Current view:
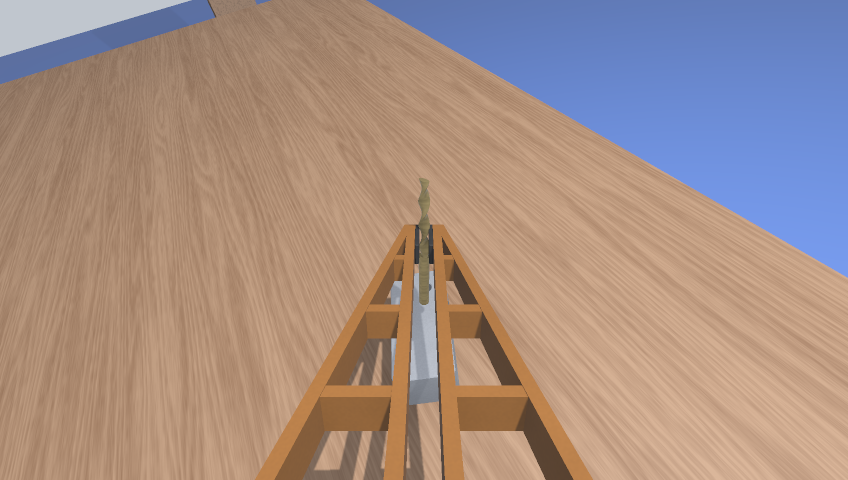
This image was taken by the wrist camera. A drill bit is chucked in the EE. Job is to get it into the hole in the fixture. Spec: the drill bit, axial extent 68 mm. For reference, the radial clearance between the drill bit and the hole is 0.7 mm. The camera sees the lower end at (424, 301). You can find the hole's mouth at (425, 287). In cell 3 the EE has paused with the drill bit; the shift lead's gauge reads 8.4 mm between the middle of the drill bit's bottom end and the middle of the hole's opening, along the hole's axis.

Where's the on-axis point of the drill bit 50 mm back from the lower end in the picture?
(424, 218)
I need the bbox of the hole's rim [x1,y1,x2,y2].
[419, 282, 431, 291]
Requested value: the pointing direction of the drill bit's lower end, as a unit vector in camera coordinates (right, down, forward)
[0.00, 0.76, 0.65]
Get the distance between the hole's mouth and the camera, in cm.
21.6 cm
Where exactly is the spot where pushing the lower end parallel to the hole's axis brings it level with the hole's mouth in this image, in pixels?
(426, 311)
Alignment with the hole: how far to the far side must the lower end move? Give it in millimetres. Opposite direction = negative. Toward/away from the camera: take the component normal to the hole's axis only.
+15.0
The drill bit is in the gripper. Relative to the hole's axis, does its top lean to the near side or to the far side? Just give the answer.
Far side
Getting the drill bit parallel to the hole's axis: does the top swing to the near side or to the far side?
Near side
